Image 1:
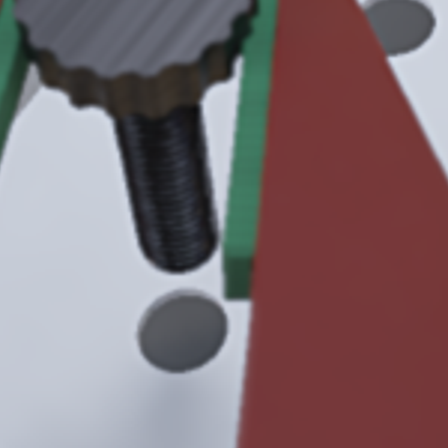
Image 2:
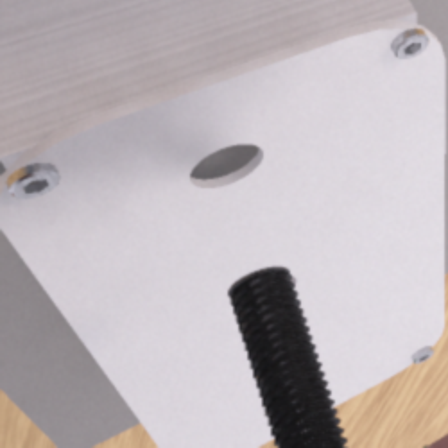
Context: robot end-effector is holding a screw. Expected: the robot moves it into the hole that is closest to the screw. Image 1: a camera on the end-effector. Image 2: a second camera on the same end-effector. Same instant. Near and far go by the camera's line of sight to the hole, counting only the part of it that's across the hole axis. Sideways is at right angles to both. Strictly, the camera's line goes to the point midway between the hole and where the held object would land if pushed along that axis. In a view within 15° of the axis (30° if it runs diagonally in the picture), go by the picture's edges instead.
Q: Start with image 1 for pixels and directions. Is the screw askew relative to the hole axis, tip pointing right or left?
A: left
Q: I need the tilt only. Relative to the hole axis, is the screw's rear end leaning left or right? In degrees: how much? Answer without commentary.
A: right, 5 degrees
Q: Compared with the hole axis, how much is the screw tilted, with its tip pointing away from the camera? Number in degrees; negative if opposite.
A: 2
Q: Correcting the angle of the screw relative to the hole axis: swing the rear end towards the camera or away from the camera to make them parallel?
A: away
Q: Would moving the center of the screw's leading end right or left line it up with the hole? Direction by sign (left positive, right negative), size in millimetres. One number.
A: 3
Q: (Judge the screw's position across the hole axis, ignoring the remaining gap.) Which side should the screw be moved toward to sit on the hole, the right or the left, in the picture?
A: left
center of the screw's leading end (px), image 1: (179, 239)
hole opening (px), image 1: (182, 329)
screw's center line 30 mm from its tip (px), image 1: (147, 58)
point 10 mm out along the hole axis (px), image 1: (163, 282)
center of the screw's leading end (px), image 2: (258, 280)
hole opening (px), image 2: (227, 166)
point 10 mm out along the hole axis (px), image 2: (254, 224)
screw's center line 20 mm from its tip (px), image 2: (304, 423)
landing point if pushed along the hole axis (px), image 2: (213, 180)
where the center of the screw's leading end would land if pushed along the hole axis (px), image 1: (210, 322)
